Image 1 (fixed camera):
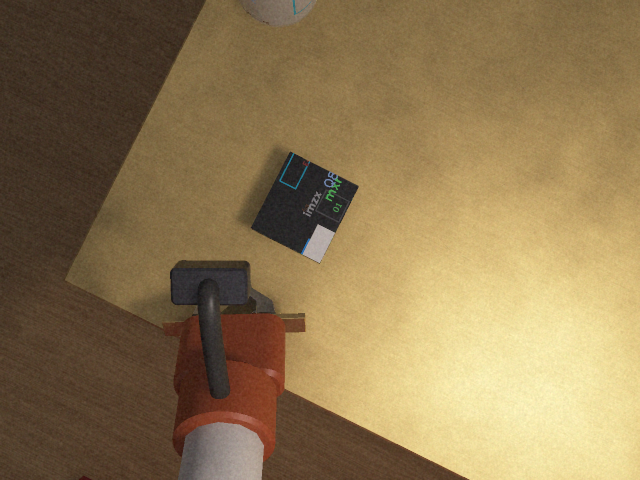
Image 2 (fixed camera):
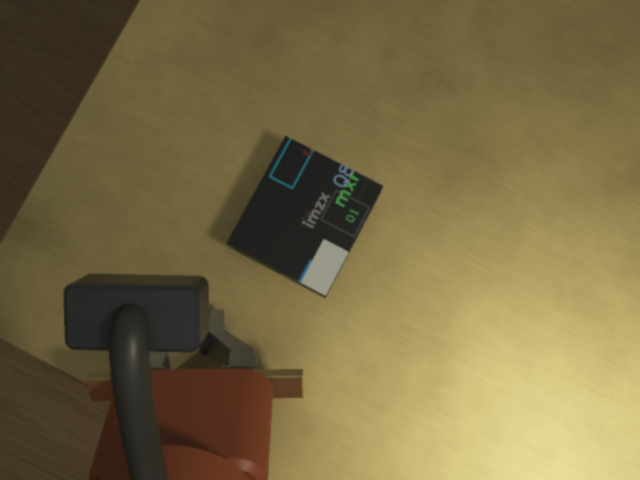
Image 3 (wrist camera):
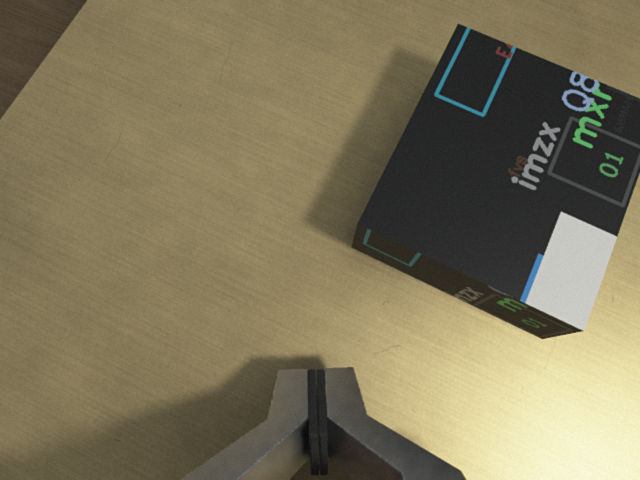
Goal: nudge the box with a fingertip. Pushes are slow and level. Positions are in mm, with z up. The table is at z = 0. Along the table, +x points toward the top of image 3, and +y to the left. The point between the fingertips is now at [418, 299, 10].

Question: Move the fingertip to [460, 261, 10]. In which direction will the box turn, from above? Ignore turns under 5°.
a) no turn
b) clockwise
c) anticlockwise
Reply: a
